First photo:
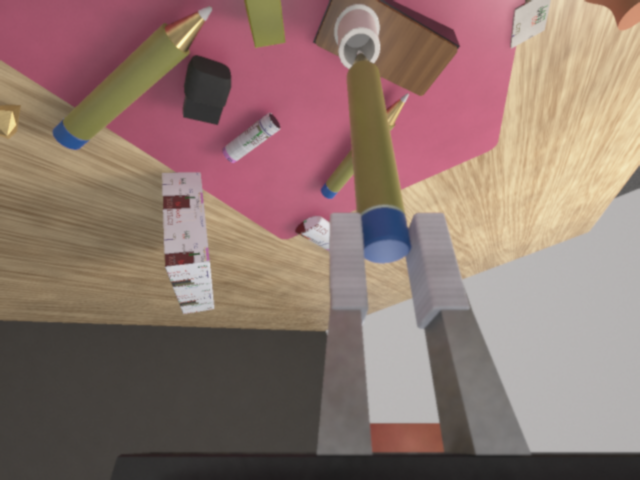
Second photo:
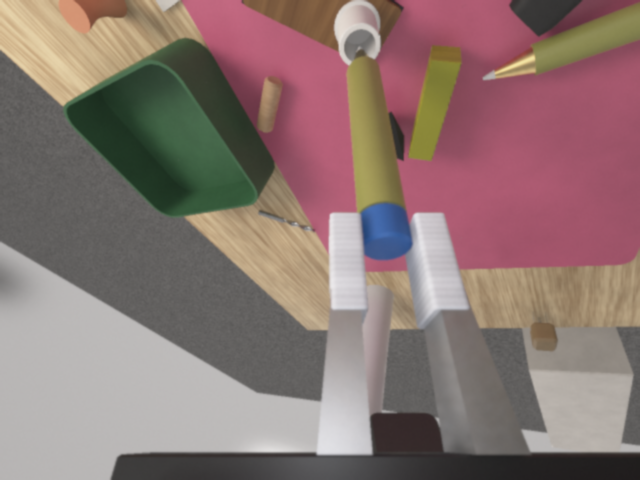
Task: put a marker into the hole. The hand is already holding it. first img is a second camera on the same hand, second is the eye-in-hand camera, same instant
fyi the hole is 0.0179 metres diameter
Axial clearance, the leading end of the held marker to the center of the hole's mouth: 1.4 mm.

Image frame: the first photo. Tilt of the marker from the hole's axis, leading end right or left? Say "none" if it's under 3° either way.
none
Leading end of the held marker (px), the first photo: x=359, y=51
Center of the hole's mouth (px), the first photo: x=359, y=50
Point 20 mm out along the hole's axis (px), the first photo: x=361, y=69
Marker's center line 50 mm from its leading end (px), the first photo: x=366, y=104
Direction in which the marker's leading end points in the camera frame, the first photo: [0.00, -0.83, 0.55]
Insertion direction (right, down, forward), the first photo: [0.00, -0.83, 0.55]
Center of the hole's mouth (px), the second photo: x=359, y=46
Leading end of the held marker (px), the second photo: x=359, y=48
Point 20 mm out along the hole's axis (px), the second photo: x=362, y=65
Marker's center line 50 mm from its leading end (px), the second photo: x=366, y=101
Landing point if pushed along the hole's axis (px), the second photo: x=359, y=46
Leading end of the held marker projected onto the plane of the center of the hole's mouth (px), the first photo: x=359, y=50
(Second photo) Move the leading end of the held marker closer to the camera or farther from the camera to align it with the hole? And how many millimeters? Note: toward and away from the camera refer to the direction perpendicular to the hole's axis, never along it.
0.0 mm
